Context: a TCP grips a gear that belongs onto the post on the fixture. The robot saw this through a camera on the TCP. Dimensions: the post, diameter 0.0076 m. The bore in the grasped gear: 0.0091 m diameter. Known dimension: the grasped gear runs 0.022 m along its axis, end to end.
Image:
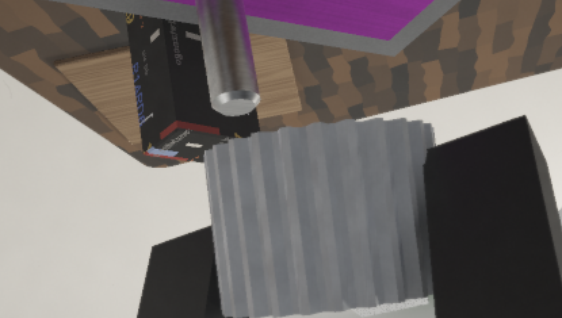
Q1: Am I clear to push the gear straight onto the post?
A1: Not yet. Tilt the gear's rear end 3° right and 13° towards the camera, pivoting on its leading end. Move the gear 10.8 mm left and 7.3 mm away from the camera. Then slide it straight on.
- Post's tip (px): [237, 107]
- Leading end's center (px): [318, 143]
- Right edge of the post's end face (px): [255, 104]
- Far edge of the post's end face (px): [239, 115]
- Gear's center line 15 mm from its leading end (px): [331, 250]
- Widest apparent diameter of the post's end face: 37 px
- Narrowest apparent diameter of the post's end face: 16 px
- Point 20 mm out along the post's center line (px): [257, 231]
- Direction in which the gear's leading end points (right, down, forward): [-0.12, -0.99, 0.01]
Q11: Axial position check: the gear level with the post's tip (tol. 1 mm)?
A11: No
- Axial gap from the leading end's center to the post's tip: 11.0 mm
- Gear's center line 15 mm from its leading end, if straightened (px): [338, 246]
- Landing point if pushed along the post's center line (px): [304, 73]
